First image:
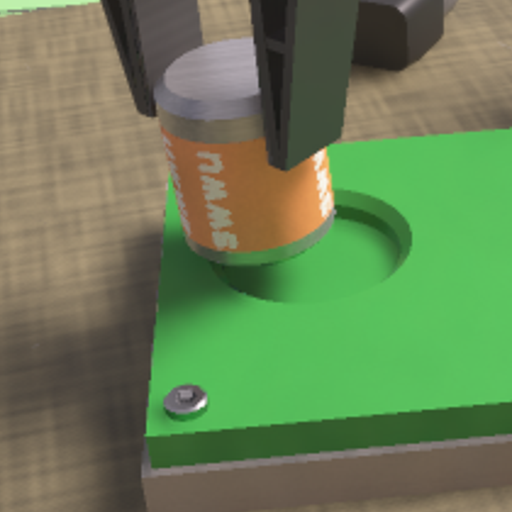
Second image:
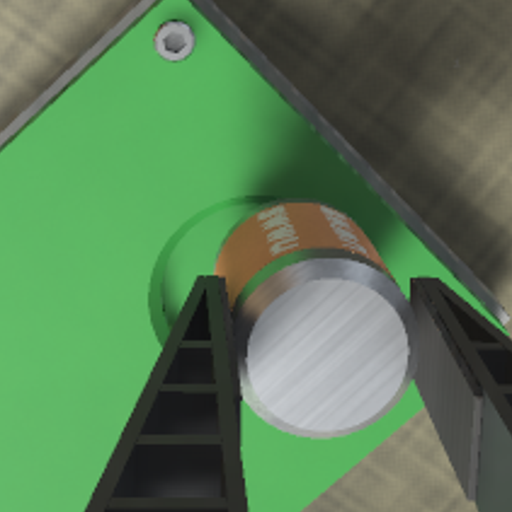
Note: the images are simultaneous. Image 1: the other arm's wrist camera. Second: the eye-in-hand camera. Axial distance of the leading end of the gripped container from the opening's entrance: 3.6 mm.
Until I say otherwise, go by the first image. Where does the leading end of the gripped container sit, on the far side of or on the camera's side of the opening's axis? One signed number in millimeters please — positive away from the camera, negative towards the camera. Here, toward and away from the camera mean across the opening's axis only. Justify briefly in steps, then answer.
The first image: leading end at [261, 231], opening at [310, 242]
The second image: leading end at [292, 271], opening at [257, 298]
Let g be the gap along the axis, d the offset away from the first image's camera, and s the offset to the right in the first image
s ≈ -7.7 mm
In the first image it looks 2.5 mm out along the axis: 0.83 g + 0.56 d + 0.01 s = 2.5
In the second image it looks 6.0 mm across the axis (right is positive): 0.56 d - 0.83 s = 6.0
Solving: g = 3.6 mm, d = -0.7 mm
Answer: -0.7
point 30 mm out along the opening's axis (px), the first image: [294, 79]
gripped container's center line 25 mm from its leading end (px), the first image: [236, 95]
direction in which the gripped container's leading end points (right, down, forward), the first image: [0.10, 0.82, 0.56]
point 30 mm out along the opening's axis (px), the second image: [276, 394]
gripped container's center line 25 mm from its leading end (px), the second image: [321, 340]
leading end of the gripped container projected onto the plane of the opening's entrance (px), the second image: [289, 262]
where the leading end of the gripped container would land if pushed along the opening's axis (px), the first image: [263, 249]
